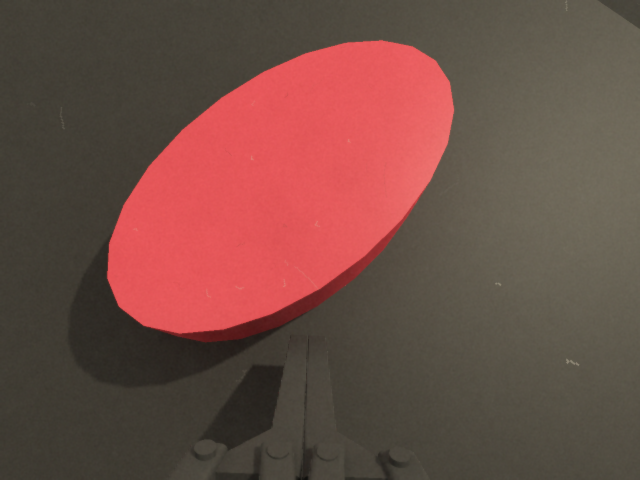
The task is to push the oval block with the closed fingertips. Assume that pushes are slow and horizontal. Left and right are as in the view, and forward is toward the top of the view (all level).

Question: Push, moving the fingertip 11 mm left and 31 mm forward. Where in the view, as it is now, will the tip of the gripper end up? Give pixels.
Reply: [276, 272]

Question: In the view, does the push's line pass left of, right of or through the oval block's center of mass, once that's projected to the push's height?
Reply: Left of it

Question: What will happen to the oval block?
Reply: It slides, and turns clockwise by about 10° (seen from above).
